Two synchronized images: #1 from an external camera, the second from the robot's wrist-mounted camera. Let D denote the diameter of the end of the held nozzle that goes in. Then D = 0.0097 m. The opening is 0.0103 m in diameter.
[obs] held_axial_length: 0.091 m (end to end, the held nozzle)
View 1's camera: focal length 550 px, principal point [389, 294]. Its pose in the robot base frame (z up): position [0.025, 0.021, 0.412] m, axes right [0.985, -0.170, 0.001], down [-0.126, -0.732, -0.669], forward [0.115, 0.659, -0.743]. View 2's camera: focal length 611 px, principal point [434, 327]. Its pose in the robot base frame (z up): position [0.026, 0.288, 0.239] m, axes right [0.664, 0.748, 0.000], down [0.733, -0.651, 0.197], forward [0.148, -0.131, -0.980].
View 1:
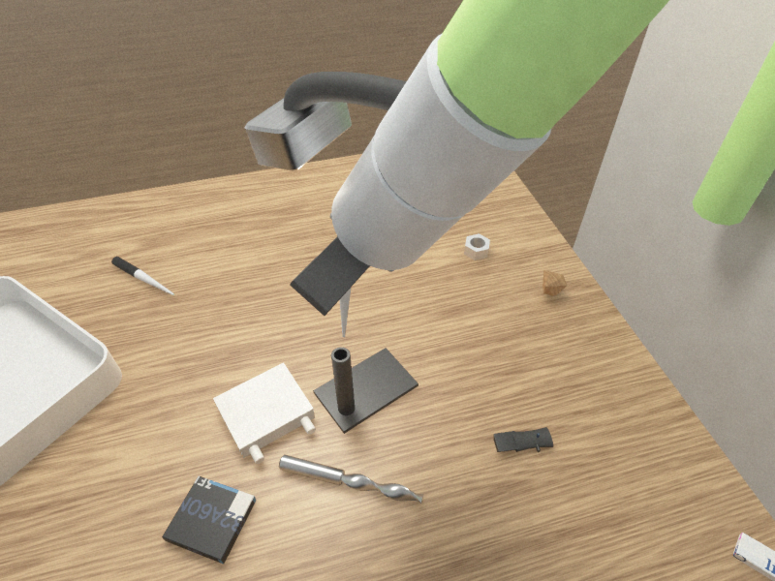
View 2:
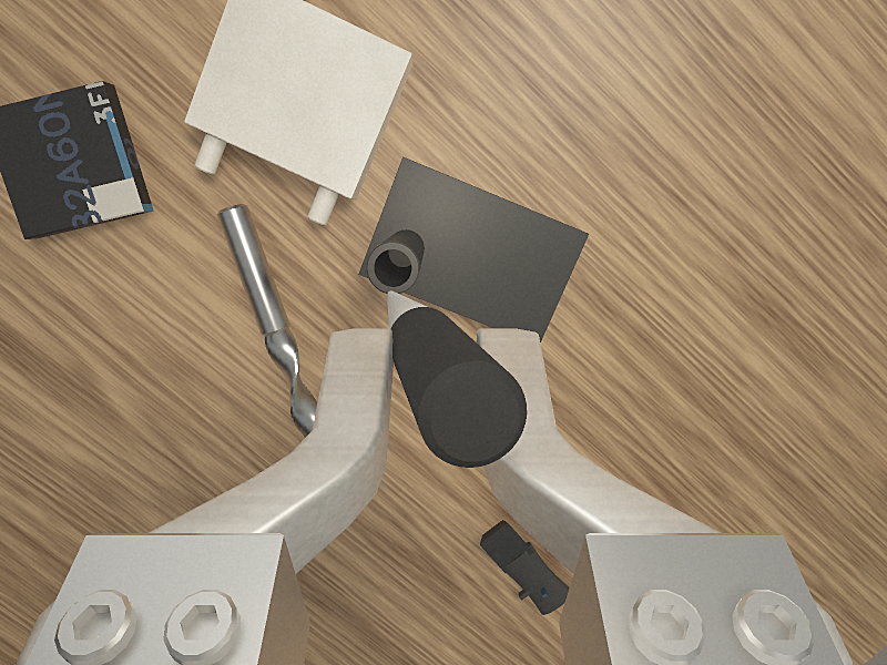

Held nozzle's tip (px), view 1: [343, 336]
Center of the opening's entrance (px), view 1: [340, 354]
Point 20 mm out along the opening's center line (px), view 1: [338, 338]
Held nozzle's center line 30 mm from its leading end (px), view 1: [344, 305]
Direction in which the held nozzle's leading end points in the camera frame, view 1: [-0.07, 0.77, 0.64]
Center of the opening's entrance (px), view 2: [392, 268]
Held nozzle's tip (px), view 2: [391, 294]
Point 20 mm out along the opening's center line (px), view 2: [387, 276]
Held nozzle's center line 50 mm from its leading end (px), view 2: [418, 334]
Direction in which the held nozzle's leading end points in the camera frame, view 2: [-0.15, -0.18, 0.97]
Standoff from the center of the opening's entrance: 2.38 cm
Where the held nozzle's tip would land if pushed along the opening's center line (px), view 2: [397, 282]
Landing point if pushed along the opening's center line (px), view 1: [345, 355]

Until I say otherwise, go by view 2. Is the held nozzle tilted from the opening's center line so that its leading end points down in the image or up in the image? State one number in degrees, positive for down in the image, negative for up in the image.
1

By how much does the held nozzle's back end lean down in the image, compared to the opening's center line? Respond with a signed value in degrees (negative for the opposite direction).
-1

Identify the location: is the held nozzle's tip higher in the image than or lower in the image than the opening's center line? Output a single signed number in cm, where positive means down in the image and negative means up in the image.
0.39

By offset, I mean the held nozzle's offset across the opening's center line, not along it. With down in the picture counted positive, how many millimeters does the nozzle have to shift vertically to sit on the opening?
-3.9 mm

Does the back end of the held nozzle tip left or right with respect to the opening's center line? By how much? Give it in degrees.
Right, 9°

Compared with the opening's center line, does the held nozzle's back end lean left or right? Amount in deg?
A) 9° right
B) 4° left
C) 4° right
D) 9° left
A
